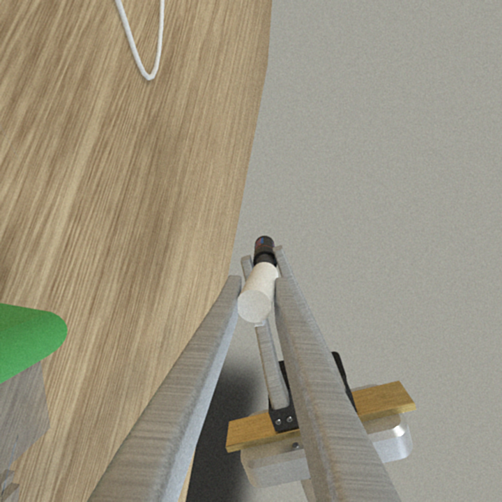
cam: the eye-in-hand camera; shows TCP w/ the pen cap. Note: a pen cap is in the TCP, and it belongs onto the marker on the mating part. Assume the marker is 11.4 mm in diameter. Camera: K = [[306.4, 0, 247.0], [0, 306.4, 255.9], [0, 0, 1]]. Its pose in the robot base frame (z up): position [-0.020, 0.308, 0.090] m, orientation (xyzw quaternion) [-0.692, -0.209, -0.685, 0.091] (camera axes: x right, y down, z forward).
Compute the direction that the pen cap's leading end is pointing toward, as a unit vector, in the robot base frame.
[0.76, 0.64, 0.08]
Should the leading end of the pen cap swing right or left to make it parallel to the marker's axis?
Left
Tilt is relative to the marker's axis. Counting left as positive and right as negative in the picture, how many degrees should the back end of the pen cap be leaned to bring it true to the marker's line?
-7°
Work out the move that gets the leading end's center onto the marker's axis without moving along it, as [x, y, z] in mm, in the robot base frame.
[2.9, -3.6, 1.3]
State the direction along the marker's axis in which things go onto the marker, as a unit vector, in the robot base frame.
[0.79, 0.62, -0.03]
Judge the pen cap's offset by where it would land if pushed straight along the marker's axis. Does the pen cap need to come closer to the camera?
No.
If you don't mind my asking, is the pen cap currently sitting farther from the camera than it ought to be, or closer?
closer
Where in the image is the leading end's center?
[264, 274]
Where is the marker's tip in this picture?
[265, 270]
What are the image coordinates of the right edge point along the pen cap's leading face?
[278, 275]
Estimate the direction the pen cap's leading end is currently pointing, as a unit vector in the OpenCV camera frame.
[0.16, -0.25, 0.96]
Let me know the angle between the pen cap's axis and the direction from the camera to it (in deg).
19
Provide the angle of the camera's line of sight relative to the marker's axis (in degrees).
16
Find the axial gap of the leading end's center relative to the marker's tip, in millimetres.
25.0
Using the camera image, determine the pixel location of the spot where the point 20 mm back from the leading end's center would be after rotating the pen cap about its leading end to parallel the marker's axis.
[265, 287]
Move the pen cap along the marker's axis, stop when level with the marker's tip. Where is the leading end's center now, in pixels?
[264, 262]
